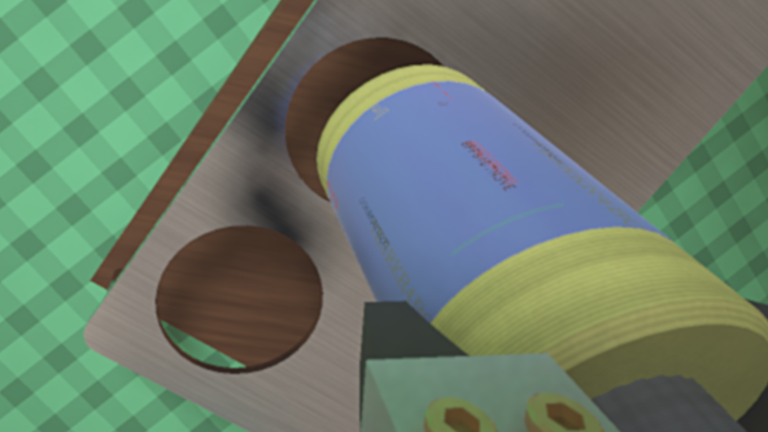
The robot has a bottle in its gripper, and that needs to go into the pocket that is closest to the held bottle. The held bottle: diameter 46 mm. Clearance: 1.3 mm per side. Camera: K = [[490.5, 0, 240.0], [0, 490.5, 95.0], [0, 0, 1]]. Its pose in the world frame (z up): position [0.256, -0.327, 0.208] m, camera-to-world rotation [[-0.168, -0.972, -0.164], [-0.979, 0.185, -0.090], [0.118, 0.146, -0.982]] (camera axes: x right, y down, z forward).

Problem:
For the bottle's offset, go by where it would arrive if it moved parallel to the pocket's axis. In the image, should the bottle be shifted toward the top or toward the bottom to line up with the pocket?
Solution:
Toward the top
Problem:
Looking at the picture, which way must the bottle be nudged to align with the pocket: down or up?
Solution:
Up
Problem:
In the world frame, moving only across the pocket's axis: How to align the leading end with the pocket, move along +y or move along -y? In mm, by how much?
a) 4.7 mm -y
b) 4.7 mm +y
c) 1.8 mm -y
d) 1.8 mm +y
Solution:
b
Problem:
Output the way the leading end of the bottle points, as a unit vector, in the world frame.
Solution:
[0.34, -0.02, -0.94]
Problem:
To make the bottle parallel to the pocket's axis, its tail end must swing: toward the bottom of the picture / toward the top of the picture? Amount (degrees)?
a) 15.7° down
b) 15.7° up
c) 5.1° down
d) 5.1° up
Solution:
b
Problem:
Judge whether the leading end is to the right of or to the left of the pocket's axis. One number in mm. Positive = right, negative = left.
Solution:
5.2
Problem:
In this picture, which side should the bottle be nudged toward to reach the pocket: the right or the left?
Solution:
It should be nudged toward the left.
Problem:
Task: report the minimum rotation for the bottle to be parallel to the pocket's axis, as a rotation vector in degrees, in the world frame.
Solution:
[-2, 16, -1]
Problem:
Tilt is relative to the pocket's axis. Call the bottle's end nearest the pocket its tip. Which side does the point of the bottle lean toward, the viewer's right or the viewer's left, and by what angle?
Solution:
The viewer's left, 4.6°
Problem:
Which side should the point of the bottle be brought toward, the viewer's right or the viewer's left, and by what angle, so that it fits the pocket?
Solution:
The viewer's right, 4.6°
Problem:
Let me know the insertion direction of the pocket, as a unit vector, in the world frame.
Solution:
[0.06, -0.06, -1.00]
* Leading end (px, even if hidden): (400, 142)
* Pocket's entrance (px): (374, 127)
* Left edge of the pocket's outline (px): (284, 128)
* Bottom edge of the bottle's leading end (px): (386, 205)
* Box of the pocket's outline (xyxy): [284, 37, 461, 210]
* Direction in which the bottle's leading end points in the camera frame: [-0.14, -0.47, 0.87]
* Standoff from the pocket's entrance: 6.1 mm
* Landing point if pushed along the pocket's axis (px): (392, 135)
